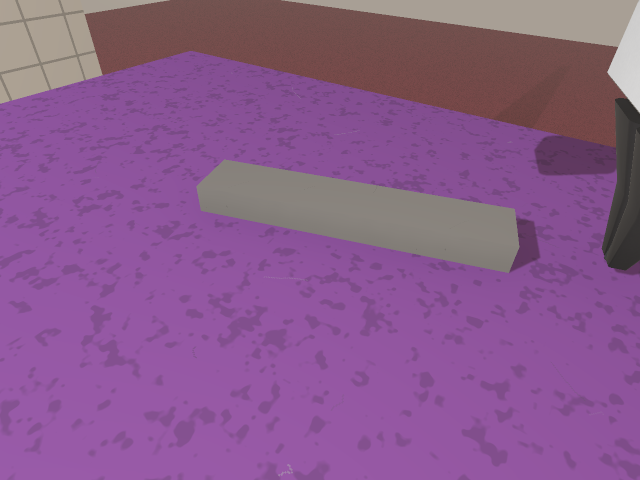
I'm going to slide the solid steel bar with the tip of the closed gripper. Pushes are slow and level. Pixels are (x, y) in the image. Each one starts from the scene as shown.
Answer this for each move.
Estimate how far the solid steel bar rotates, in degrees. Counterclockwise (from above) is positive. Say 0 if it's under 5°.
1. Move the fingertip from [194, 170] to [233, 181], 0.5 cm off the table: 0
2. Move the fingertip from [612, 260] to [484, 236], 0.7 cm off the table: 0
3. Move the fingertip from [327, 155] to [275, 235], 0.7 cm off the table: 37
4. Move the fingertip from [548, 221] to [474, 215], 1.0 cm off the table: 0
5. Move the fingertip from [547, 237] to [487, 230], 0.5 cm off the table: 0
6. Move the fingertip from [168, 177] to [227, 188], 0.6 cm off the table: 0
